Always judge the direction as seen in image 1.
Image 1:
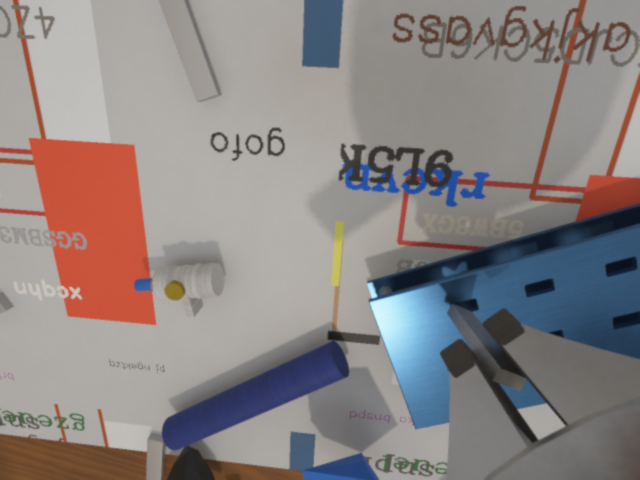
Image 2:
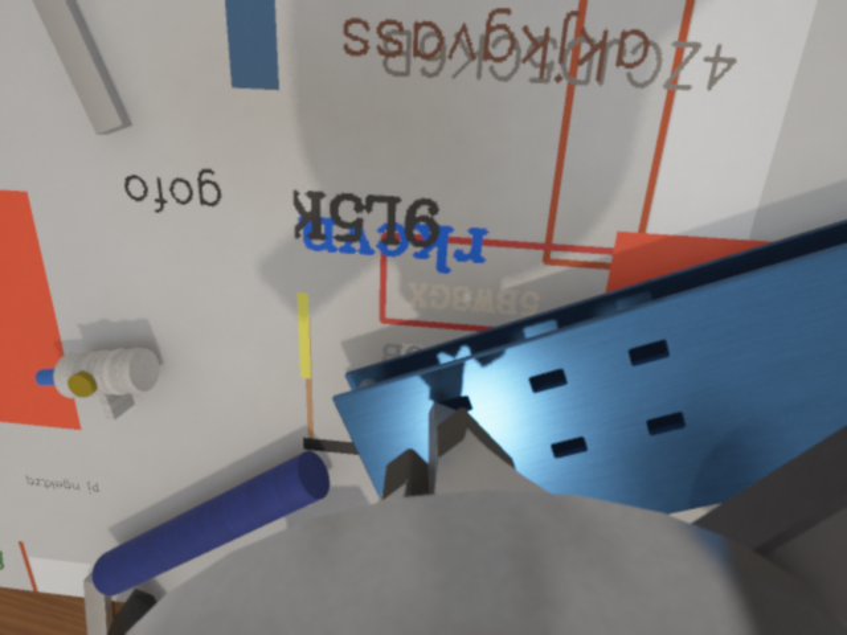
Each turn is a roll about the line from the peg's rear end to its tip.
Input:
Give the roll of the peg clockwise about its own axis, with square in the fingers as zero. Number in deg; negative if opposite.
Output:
-25.7
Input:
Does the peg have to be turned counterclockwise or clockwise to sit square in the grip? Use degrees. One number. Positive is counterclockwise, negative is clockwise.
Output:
-25.7
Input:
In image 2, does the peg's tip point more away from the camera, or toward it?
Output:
away
